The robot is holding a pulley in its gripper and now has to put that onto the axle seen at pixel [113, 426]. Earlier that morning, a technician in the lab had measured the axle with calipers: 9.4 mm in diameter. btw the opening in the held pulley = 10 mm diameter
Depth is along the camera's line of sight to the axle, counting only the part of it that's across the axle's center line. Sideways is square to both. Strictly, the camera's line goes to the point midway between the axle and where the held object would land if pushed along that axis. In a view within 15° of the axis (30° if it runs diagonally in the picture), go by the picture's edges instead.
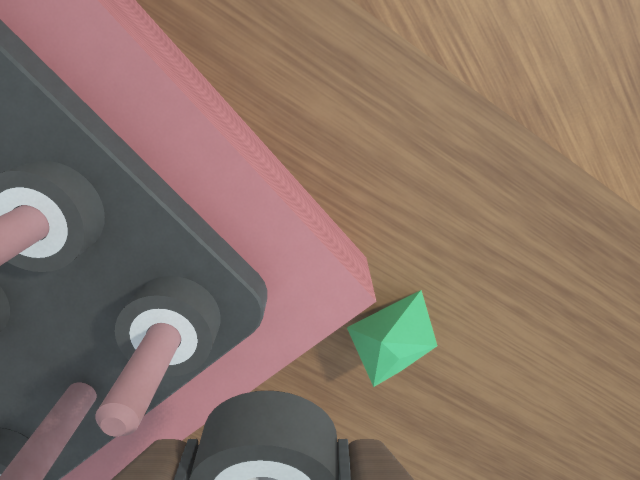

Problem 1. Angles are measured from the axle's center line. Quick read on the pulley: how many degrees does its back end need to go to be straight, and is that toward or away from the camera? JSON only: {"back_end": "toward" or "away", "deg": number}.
{"back_end": "toward", "deg": 6}

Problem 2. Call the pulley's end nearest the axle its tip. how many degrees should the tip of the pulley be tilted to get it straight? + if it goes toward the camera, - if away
-6°

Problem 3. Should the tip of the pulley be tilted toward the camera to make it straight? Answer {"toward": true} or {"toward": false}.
{"toward": false}

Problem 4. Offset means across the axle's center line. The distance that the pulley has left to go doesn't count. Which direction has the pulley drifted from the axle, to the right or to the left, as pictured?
It has drifted to the right.

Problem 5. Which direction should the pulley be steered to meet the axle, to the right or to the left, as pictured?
It should be steered to the left.

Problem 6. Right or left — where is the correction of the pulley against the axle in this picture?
Left

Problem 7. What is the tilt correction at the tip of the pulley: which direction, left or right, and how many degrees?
Right, 2°

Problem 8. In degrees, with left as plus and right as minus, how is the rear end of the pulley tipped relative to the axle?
-2°

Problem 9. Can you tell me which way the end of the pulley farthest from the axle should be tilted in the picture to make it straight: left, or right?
Left

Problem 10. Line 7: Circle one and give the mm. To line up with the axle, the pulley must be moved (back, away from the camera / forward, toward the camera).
Back, away from the camera, 13.1 mm

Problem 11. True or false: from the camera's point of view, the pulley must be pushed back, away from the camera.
True

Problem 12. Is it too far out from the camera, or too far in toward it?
Too far in toward the camera, 13.1 mm.
